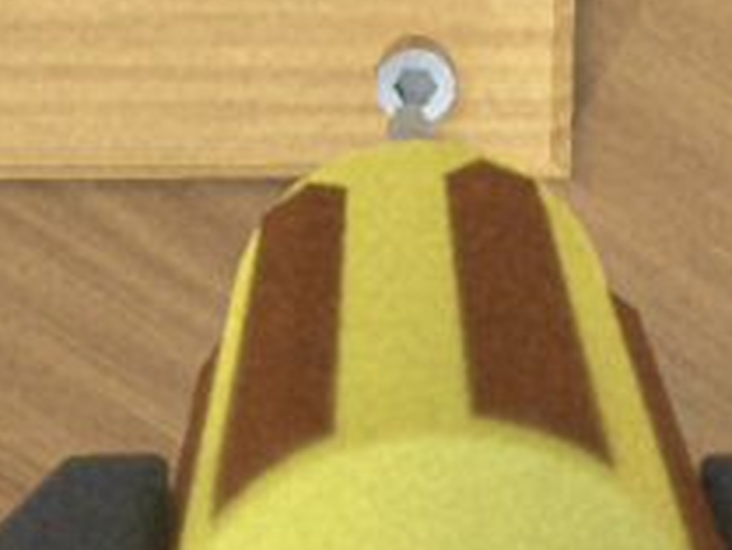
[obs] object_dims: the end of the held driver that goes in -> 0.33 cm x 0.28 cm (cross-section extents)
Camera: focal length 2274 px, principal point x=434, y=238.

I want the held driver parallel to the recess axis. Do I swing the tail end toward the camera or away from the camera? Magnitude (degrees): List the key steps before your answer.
Tip at x=408, y=122
50 mm back along its center line: x=420, y=332
If it were straight, that would be at x=408, y=401
The difference has a component of 67.3 px toward the camera
At about 16.74 px/mm, that's 67.3 / 16.74 = 4.0 mm
Its tail end leans asin(4.0 / 50) = 5° that way, so its tip points away from the camera
Final answer: away, 5 degrees
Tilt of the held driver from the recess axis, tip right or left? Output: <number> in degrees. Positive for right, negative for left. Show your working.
Tip at x=408, y=122
50 mm back along its center line: x=420, y=332
If it were straight, that would be at x=408, y=401
The difference has a component of 12.2 px right
At about 18.28 px/mm, that's 12.2 / 18.28 = 0.7 mm
Its tail end leans asin(0.7 / 50) = 1° that way, so its tip points left
Final answer: -1
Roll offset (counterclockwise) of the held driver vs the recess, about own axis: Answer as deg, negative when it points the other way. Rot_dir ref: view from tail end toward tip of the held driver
0
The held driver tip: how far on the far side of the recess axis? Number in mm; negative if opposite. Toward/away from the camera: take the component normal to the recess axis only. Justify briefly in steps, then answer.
Tip at x=408, y=122, recess at x=415, y=87
Gap along the axis ≈ 5.3 mm
Pushed straight in, it lands at x=408, y=101
Its miss has a component of 14.7 px away from the camera
Scale that way ≈ 12.34 px/mm
Offset = 14.7 / 12.34 = 1.2 mm
Final answer: 1.2
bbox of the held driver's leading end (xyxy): [388, 104, 429, 141]
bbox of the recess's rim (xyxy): [394, 67, 436, 106]
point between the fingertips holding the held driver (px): x=434, y=487
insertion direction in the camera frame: [-0.01, -0.35, 0.94]
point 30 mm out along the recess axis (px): x=416, y=221
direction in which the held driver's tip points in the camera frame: [-0.02, -0.28, 0.96]
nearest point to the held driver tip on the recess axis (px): x=415, y=107
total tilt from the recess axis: 5 degrees
